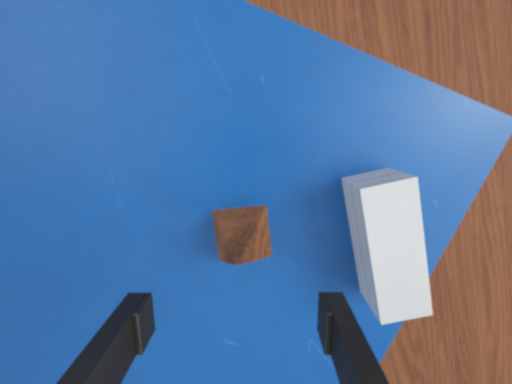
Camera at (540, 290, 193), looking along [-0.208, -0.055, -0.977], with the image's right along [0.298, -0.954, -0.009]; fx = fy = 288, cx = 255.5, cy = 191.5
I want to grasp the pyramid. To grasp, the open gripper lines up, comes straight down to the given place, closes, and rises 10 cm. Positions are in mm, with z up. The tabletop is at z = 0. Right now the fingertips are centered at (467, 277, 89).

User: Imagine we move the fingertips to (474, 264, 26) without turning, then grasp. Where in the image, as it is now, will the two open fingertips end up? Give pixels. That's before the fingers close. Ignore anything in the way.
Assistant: (213, 245) and (321, 245)

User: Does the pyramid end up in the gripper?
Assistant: Yes.

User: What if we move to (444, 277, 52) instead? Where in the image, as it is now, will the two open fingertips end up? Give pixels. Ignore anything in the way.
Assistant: (168, 305) and (289, 305)

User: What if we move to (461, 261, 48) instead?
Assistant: (206, 283) and (327, 282)
